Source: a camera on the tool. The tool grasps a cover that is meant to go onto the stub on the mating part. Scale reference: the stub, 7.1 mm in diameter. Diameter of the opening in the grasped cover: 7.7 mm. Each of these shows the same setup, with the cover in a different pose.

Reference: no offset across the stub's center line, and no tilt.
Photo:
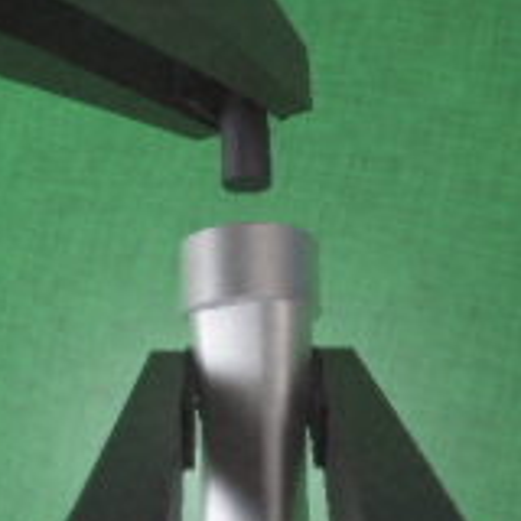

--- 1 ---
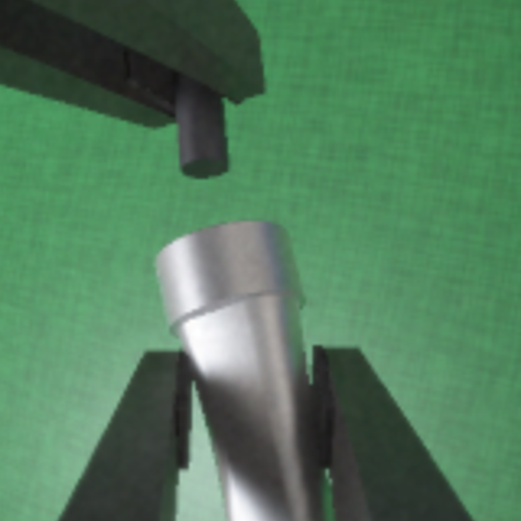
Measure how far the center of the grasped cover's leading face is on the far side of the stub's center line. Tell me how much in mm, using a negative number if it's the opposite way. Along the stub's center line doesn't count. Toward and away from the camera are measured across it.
0.0

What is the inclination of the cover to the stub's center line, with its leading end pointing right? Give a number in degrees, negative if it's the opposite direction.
-8

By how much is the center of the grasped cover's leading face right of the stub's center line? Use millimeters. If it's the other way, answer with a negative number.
1.4

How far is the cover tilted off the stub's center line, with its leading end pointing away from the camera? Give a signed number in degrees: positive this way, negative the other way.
1

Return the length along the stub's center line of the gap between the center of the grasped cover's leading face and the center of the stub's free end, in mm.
12.1 mm
